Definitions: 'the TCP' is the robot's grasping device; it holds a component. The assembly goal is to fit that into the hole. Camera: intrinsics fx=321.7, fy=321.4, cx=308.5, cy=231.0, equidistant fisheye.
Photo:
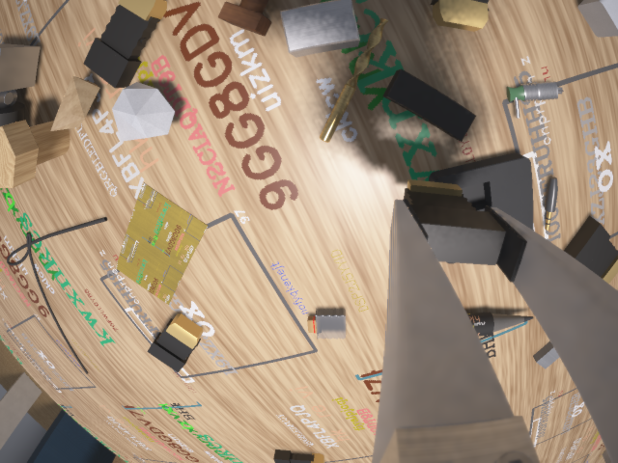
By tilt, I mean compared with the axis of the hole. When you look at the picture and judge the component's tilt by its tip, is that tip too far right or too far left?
The tip is too far right.
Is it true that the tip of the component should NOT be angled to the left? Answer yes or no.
no
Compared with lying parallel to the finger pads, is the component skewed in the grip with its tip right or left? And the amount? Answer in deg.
right, 3°
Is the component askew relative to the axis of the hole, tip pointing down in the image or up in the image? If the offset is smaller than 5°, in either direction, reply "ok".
ok
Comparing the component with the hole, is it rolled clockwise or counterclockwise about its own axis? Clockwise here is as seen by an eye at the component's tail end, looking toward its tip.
clockwise
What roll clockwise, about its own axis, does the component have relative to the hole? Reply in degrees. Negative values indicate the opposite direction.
+19
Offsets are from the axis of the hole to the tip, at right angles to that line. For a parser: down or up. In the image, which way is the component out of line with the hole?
up
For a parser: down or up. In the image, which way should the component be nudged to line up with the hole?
down
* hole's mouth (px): x=470, y=199
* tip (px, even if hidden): x=429, y=192
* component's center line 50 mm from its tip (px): x=454, y=235
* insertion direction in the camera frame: [0.11, -0.42, 0.90]
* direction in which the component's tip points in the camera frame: [0.15, -0.43, 0.89]
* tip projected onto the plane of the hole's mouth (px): x=426, y=188
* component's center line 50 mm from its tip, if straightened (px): x=458, y=234
